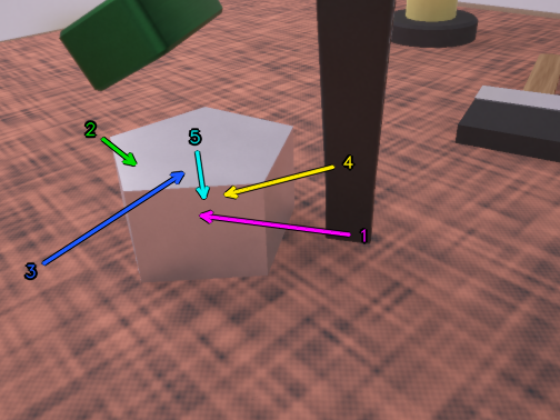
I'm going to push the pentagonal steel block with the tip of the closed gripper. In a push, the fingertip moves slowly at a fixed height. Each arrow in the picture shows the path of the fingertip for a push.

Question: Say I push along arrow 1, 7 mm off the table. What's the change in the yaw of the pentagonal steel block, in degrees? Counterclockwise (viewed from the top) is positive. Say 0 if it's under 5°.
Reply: 0
